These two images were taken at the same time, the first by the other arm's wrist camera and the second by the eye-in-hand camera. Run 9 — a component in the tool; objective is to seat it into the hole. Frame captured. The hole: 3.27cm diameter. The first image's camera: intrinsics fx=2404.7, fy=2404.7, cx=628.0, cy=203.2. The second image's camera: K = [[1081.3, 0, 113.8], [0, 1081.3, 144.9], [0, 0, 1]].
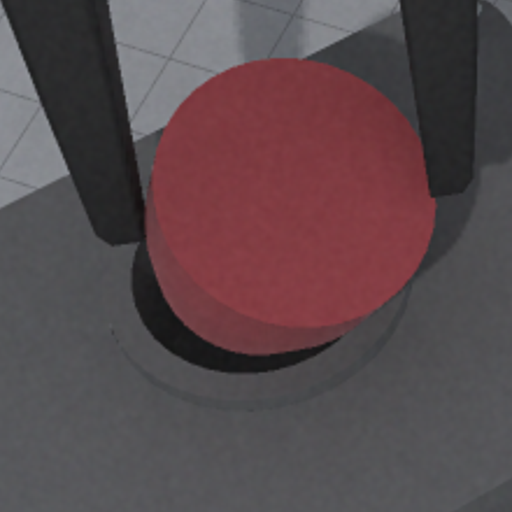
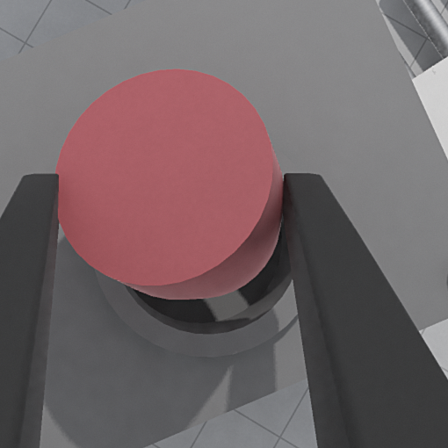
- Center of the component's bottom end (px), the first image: [254, 258]
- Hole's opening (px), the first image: [256, 265]
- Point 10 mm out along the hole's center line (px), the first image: [244, 223]
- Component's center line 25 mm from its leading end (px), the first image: [295, 192]
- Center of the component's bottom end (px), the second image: [205, 223]
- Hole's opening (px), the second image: [206, 239]
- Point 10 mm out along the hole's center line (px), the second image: [209, 239]
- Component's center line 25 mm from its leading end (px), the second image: [161, 175]
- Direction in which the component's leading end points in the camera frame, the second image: [0.34, 0.35, 0.87]
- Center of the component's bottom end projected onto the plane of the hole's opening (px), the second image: [203, 224]
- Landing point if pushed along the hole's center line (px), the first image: [261, 281]
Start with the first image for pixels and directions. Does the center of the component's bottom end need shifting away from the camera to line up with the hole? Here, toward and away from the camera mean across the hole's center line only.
Yes
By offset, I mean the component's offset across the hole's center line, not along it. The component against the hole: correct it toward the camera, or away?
away
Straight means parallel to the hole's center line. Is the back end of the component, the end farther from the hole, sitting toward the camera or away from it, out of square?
Toward the camera
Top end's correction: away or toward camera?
away
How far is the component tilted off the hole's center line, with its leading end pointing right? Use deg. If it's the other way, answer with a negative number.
-16
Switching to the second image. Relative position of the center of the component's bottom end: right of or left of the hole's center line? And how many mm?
Left, 0.4 mm
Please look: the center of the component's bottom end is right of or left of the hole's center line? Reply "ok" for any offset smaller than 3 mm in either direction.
ok
